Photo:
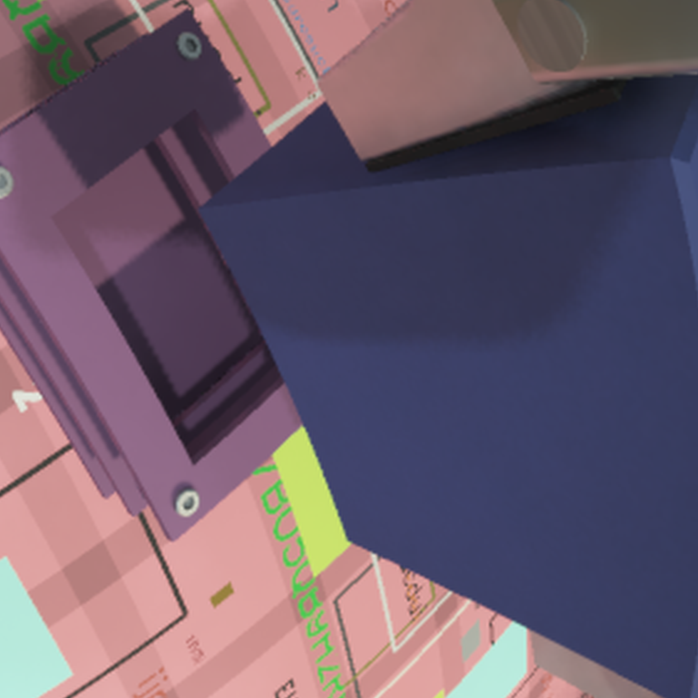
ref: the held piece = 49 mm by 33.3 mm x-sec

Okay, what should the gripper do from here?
Move the held piece 1.7 mm up in the image. Then push it straight in.
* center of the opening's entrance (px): [201, 287]
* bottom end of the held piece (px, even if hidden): [363, 309]
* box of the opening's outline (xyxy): [50, 108, 318, 466]
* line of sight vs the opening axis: 33.8°
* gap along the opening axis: 39.7 mm
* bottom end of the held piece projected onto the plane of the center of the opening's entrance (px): [201, 297]
